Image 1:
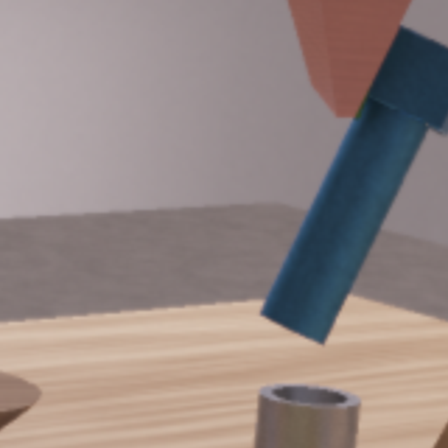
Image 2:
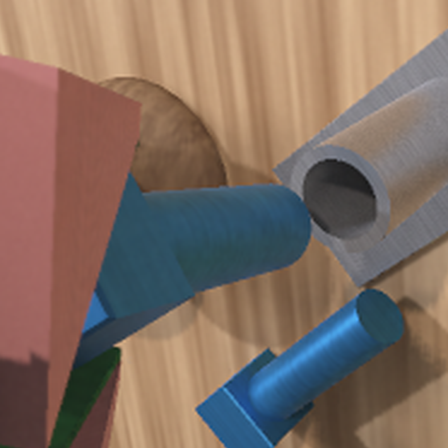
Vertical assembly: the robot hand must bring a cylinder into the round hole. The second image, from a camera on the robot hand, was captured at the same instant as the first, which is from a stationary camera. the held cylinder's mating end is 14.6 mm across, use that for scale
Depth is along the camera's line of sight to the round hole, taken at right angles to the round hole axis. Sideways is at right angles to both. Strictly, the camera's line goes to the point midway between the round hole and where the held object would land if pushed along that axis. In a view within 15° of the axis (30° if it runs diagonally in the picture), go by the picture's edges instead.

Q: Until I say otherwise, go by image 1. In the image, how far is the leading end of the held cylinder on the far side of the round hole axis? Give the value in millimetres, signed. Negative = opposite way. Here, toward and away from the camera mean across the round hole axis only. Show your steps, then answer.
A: Image 1: tip at (291,329), round hole at (309,395)
Image 2: tip at (271,226), round hole at (339,200)
Let g be the gap along the axis, d the offset away from image 1's camera, and s the offset to the right in image 1
s ≈ -5.0 mm
In image 1 it looks 12.7 mm out along the axis: 0.98 g + 0.21 d = 12.7
In image 2 it looks -2.9 mm across the axis (down is positive): -0.99 d - 0.12 s = -2.9
Solving: g = 12.2 mm, d = 3.5 mm
Answer: 3.5
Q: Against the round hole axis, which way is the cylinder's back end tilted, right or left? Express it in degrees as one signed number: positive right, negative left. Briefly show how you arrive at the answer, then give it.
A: Tip at (291,329)
50 mm back along its center line: (401,102)
If it were straight, that would be at (316,80)
The difference has a component of 87.3 px right
At about 5.08 px/mm, that's 87.3 / 5.08 = 17.2 mm
Its back end leans asin(17.2 / 50) = 20° that way, so its tip points left
Answer: 20
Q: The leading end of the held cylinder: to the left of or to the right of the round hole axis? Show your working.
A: Tip at (291,329), round hole at (309,395)
Gap along the axis ≈ 12.2 mm
Pushed straight in, it lands at (285,389)
Its miss has a component of 24.9 px left
Scale that way ≈ 5.01 px/mm
Offset = 24.9 / 5.01 = 5.0 mm
Answer: left
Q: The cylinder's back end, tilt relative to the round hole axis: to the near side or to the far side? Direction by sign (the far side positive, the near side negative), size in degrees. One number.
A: 8
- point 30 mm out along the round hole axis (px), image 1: (324,247)
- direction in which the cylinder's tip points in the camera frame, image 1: [-0.43, 0.90, 0.09]
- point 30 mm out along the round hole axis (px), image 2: (235,273)
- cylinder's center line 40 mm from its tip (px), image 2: (129,251)
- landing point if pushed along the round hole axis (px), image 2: (310,200)
